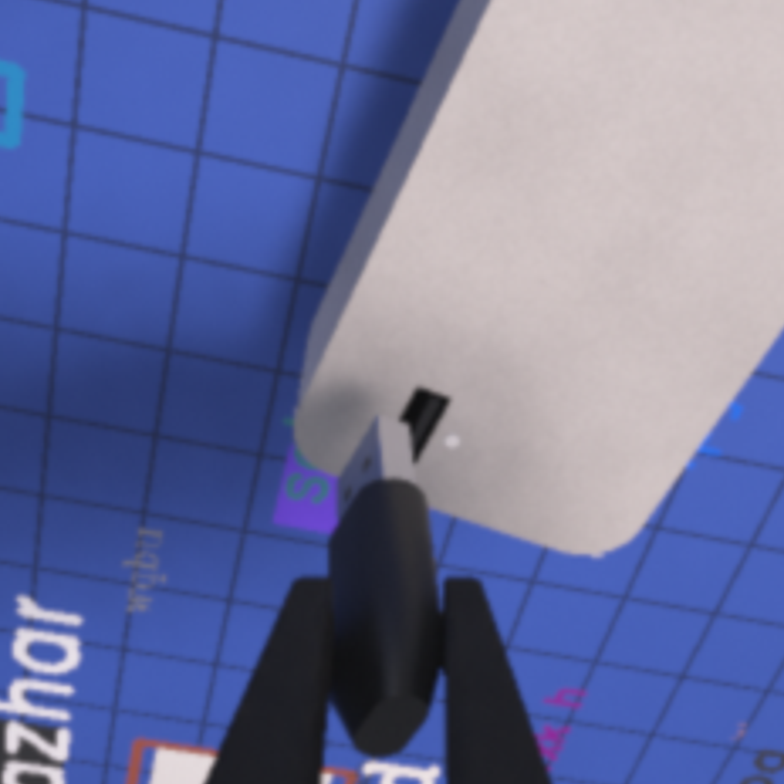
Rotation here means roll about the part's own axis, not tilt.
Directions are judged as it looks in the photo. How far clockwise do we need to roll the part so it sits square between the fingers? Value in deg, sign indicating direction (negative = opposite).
-28
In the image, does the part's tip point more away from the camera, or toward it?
away
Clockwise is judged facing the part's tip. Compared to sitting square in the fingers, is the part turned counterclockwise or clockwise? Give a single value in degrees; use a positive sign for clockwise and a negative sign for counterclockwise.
-28
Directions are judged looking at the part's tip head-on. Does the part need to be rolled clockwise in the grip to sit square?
yes
